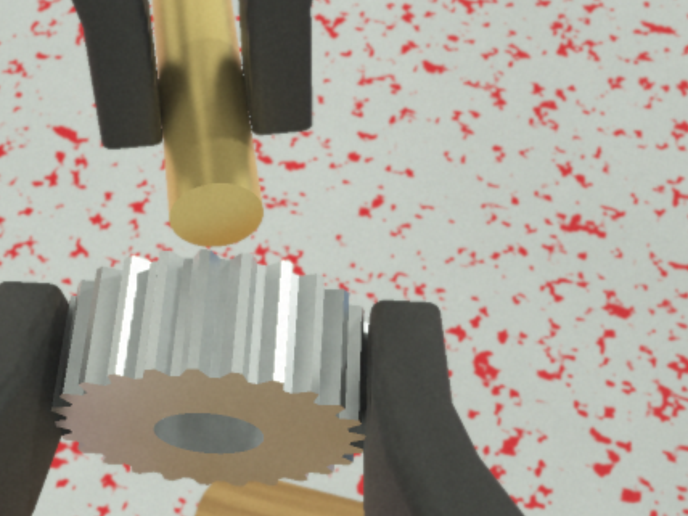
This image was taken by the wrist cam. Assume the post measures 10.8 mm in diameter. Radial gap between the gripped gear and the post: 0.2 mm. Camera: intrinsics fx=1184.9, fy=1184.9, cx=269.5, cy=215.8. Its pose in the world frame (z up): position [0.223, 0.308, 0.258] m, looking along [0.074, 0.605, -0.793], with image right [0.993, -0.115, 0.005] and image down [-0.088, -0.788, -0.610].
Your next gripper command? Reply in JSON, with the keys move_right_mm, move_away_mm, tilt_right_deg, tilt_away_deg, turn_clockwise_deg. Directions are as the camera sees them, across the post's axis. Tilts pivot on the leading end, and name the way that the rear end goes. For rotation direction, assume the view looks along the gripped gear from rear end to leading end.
{"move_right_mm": 1.0, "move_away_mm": -1.1, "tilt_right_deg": 11, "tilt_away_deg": -10, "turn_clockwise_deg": 0}
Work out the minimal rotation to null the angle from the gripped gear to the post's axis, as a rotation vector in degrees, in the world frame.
[-11, 1, 10]
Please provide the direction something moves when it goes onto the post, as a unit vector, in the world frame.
[0.00, 1.00, -0.08]
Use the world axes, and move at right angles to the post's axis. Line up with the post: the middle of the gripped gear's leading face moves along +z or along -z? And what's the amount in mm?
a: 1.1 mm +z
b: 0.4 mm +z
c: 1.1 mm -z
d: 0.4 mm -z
a
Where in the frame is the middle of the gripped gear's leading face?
(219, 324)
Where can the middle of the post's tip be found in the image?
(216, 216)
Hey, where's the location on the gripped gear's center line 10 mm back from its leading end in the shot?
(210, 412)
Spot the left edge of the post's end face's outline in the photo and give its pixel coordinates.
(169, 221)
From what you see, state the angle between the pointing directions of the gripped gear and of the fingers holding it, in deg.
33
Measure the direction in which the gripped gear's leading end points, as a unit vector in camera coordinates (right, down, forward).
[0.06, -0.85, 0.52]
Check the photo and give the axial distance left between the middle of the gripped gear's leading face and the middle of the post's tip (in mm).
14.4
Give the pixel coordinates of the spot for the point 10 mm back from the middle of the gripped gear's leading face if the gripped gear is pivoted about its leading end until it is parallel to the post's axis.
(227, 403)
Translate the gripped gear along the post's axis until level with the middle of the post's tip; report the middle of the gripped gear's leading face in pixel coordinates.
(208, 223)
